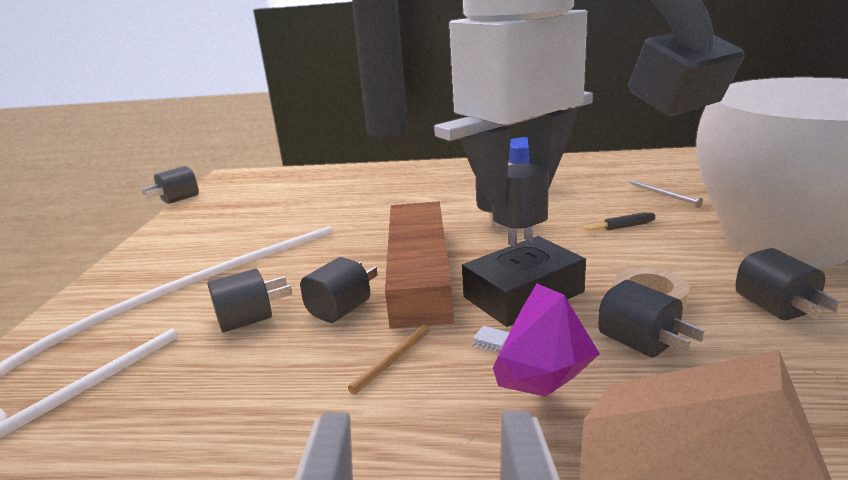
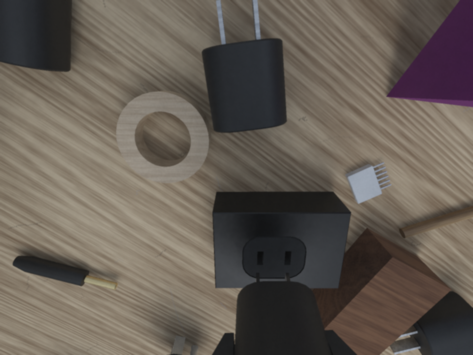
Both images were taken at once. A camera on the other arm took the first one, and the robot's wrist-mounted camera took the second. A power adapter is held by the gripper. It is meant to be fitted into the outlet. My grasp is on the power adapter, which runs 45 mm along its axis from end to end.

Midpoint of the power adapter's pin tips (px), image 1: (520, 243)
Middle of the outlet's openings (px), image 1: (523, 258)
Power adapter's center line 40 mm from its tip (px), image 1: (519, 178)
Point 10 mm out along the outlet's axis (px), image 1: (523, 242)
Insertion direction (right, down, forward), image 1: [0.08, 0.90, 0.43]
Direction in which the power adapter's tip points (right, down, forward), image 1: [0.08, 0.93, 0.37]
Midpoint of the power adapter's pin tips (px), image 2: (272, 277)
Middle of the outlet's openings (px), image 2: (274, 258)
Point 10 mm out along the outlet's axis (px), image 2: (277, 273)
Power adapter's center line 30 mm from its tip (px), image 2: (279, 344)
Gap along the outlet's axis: 7.7 mm
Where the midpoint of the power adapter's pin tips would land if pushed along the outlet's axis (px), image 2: (270, 265)
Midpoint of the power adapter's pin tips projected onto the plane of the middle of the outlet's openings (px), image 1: (520, 254)

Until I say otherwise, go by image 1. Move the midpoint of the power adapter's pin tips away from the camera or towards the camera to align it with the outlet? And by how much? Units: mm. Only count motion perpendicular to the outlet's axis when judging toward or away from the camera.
Towards, 4.3 mm

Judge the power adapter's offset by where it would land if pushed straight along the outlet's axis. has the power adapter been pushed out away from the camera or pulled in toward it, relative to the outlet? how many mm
pushed out away from the camera, 4.3 mm

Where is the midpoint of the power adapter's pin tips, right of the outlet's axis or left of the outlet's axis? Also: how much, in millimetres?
Left, 1.5 mm

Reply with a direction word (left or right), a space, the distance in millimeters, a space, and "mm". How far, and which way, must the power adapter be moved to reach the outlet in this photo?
right 1.5 mm

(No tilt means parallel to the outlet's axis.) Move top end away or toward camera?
toward

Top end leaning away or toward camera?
away

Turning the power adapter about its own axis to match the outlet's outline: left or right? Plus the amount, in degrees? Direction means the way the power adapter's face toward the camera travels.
Left, 2.1 degrees

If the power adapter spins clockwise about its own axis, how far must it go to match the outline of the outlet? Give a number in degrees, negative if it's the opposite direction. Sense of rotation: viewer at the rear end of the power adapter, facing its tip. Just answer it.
2.1
